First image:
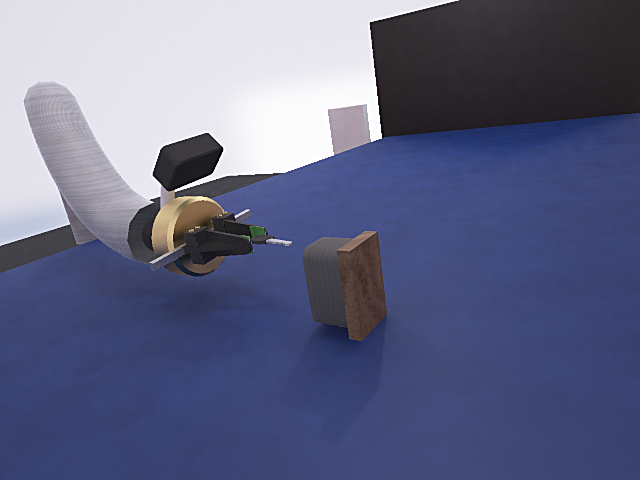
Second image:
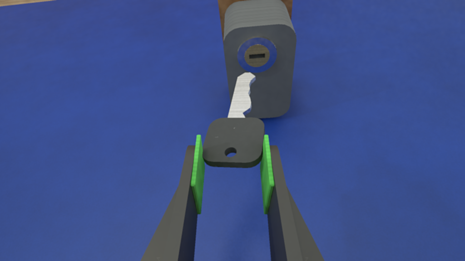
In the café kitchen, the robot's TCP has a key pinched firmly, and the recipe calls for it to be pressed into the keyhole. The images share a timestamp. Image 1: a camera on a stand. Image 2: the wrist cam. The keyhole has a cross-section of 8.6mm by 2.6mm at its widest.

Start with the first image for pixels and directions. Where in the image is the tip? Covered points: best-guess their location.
(290, 244)

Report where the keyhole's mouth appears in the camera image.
(317, 259)

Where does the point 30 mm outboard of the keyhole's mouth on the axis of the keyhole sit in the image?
(288, 256)

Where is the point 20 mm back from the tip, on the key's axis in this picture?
(275, 241)

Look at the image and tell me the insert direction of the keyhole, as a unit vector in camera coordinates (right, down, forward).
[0.83, 0.04, -0.55]

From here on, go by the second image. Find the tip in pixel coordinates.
(247, 74)

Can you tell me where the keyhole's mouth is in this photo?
(257, 56)

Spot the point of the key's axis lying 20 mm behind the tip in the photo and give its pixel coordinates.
(241, 104)

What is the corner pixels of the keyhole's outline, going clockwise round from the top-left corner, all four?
(249, 54), (264, 53), (264, 57), (249, 58)

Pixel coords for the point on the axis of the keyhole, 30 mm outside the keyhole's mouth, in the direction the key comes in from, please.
(261, 90)

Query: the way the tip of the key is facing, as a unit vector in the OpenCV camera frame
[0.16, -0.73, 0.67]

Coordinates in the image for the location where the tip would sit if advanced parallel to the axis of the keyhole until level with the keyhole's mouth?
(245, 41)

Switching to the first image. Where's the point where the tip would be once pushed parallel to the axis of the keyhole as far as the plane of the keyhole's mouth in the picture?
(319, 246)

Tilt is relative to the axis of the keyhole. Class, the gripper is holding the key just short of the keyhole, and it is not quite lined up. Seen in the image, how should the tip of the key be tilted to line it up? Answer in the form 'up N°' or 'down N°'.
up 4°

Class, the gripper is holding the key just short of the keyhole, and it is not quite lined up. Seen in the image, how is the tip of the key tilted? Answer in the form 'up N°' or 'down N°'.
down 4°

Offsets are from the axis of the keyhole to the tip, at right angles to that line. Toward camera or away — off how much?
2 mm away from the camera.

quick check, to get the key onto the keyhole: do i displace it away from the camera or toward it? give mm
toward the camera, 2 mm

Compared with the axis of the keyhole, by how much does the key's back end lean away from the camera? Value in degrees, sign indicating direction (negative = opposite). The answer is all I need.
+8

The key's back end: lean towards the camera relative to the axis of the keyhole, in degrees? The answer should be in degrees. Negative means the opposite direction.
-8

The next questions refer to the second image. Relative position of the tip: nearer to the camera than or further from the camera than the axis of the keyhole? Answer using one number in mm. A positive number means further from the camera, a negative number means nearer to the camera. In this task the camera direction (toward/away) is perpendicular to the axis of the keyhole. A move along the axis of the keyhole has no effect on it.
-10
